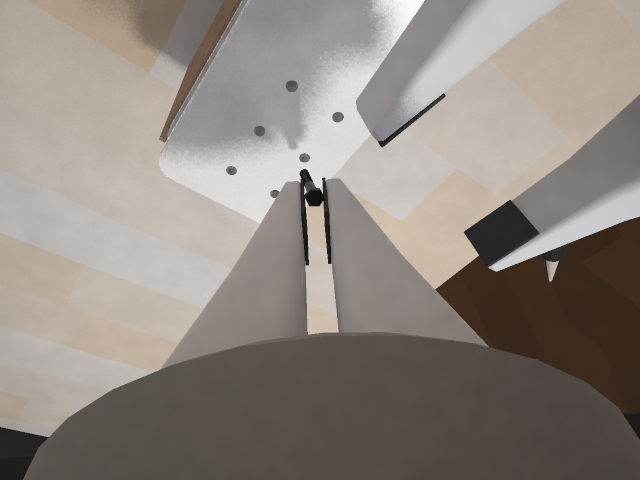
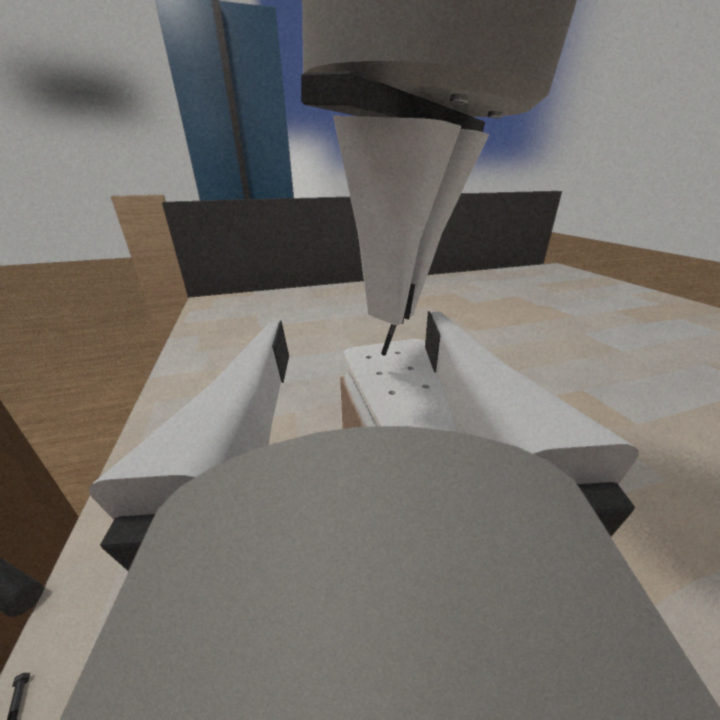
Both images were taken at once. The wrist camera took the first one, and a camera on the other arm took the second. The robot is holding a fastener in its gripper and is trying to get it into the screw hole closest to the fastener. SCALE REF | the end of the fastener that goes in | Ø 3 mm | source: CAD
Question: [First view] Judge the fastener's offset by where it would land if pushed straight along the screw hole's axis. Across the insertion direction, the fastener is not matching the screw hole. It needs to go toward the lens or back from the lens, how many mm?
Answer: Back from the lens, 1.9 mm.
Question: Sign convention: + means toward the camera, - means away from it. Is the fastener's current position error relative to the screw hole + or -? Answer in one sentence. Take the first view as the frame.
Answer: The error is +.
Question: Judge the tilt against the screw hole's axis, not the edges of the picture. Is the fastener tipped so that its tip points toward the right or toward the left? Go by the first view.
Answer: Its tip points toward the left.
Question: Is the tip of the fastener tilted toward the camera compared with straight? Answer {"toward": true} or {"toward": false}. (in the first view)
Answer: {"toward": false}
